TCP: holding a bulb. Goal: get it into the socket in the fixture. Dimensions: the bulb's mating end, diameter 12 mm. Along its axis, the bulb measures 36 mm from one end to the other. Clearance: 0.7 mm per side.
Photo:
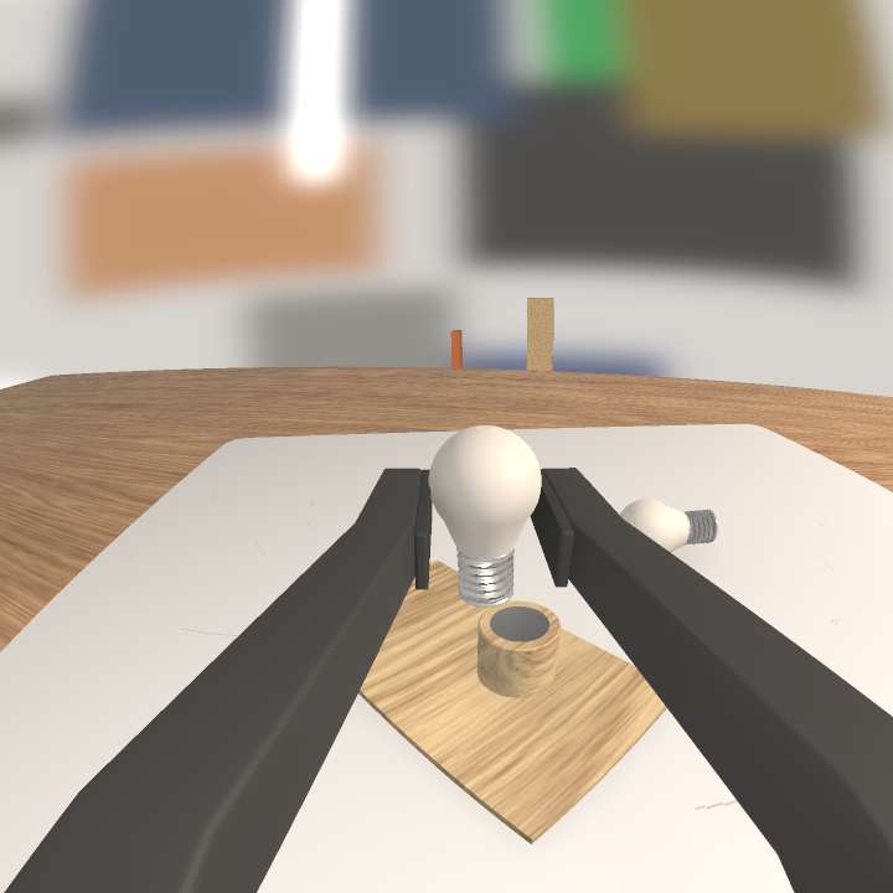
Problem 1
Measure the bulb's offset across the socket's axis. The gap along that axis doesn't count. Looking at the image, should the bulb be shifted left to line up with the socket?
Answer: No

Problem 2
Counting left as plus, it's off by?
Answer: 7.7 mm

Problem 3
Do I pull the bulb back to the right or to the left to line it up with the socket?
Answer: right

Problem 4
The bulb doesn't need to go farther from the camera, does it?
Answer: Yes, it does.

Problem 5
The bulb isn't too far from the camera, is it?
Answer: No, it isn't.
